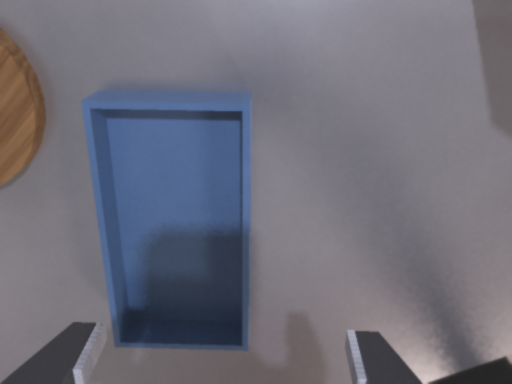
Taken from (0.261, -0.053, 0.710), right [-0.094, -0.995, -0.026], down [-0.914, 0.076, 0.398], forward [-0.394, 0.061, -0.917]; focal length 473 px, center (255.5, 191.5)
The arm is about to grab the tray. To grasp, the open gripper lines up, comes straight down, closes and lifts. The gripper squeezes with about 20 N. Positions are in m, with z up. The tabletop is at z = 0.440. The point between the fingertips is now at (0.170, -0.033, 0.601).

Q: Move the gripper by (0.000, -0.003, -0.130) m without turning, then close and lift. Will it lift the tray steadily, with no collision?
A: No

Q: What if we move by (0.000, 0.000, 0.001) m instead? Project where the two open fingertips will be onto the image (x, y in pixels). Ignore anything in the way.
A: (106, 332) and (346, 339)

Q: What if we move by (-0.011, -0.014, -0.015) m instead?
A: (168, 325) and (381, 331)

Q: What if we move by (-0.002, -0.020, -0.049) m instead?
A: (199, 247) and (379, 252)

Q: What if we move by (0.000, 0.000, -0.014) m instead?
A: (120, 301) and (339, 308)

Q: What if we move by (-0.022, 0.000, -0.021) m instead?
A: (139, 342) and (337, 348)

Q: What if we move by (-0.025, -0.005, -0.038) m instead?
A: (164, 314) and (345, 320)

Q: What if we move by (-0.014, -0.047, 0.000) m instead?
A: (272, 359) and (508, 367)

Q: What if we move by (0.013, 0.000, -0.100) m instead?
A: (167, 167) and (313, 171)
